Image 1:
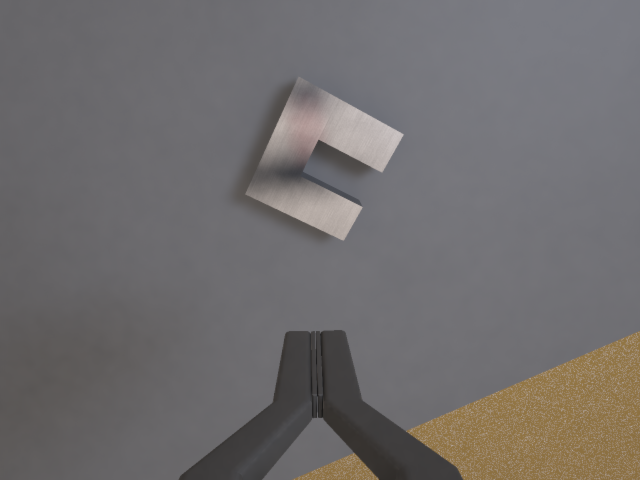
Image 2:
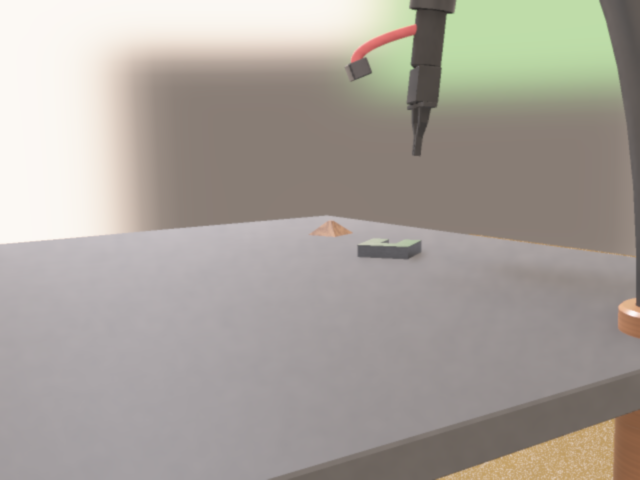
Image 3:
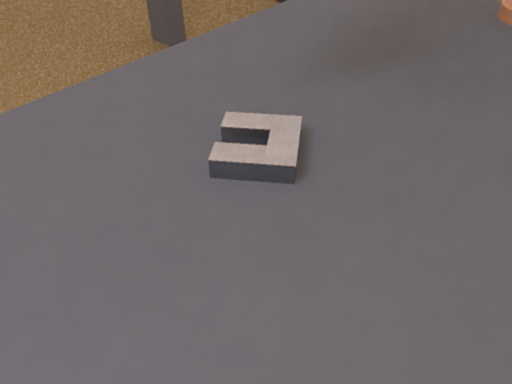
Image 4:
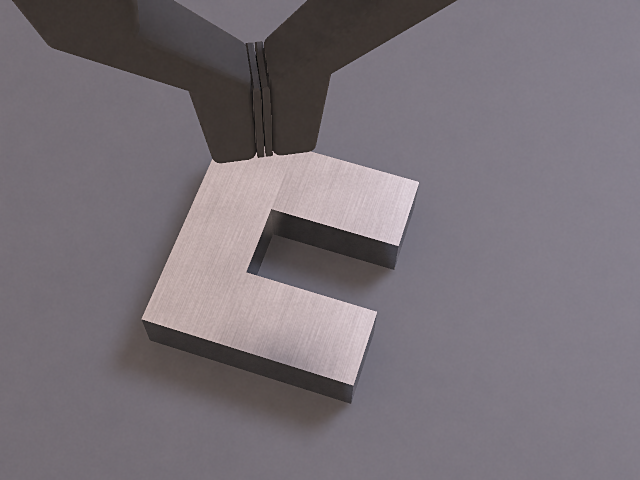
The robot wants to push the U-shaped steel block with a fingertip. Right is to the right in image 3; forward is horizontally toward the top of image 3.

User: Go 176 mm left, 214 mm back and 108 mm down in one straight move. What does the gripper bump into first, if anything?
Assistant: Nothing
